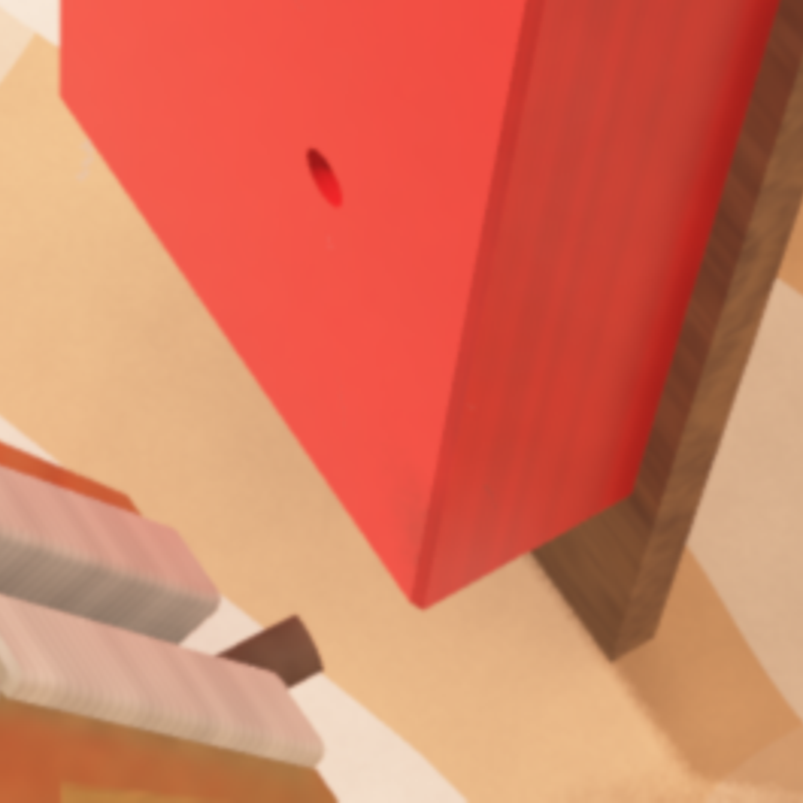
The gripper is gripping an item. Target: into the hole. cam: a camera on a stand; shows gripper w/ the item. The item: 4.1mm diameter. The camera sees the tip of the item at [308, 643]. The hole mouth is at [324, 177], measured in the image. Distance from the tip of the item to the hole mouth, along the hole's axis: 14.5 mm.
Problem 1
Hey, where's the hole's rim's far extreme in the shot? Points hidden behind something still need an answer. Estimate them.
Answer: [315, 184]
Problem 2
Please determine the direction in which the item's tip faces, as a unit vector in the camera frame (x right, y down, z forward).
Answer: [0.89, -0.39, 0.24]
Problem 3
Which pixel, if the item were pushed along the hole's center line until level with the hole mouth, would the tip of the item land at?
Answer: [490, 541]
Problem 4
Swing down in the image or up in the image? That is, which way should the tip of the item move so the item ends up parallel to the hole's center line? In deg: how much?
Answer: 1.7° up
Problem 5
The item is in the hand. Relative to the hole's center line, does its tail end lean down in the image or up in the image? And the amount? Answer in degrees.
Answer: 1.7° up
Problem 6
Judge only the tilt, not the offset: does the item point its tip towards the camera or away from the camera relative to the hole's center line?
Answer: towards
